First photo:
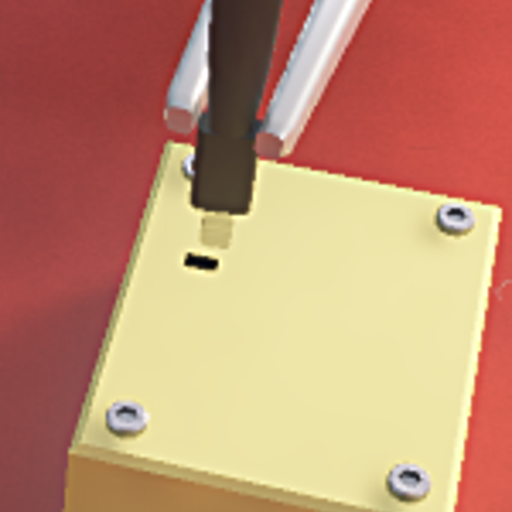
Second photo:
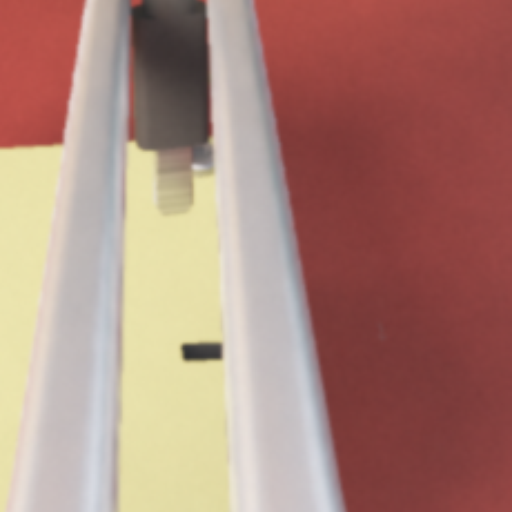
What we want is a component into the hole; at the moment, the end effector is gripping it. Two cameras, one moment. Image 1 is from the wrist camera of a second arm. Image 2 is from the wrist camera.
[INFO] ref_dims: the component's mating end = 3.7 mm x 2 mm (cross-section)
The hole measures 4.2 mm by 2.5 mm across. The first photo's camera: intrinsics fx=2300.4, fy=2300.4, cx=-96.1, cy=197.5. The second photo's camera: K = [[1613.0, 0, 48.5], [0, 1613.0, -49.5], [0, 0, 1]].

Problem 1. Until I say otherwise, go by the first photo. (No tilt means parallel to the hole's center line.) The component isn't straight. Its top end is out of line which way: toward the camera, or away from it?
toward

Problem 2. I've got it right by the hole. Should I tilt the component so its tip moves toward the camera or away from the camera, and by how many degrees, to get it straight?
Tip toward the camera, 9°

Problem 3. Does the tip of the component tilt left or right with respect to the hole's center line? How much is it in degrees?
0°

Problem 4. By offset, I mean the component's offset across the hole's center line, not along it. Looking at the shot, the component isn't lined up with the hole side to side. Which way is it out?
Right

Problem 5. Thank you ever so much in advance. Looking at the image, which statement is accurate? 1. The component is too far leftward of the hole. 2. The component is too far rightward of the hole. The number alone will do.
2

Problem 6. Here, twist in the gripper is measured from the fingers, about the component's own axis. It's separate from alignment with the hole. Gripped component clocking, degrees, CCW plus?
+11°

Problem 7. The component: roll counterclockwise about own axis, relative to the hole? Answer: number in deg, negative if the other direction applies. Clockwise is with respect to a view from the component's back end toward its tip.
5

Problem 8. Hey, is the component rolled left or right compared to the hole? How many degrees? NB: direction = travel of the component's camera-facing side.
right, 5°

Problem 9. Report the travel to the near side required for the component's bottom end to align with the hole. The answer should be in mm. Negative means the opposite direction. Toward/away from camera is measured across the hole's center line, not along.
-7.9

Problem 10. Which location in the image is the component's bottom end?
(215, 242)

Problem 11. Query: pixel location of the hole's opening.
(201, 262)

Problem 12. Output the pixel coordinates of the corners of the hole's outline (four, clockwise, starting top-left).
(186, 251), (219, 258), (216, 272), (182, 265)

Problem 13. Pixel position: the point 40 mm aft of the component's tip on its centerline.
(244, 18)

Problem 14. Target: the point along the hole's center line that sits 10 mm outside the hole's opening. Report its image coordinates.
(209, 205)

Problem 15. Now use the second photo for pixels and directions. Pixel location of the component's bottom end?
(173, 210)

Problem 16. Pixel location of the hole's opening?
(202, 351)

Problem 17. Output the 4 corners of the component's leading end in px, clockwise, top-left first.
(158, 208), (185, 205), (188, 213), (161, 216)

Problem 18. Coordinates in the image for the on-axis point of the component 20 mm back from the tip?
(169, 30)

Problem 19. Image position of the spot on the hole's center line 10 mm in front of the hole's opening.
(204, 277)

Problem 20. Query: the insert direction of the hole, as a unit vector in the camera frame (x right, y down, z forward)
[0.03, 0.84, 0.54]

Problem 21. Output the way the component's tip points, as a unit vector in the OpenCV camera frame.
[0.05, 0.91, 0.41]

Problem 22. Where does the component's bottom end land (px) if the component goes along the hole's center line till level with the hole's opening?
(172, 296)

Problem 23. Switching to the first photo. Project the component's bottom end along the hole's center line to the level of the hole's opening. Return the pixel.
(205, 309)
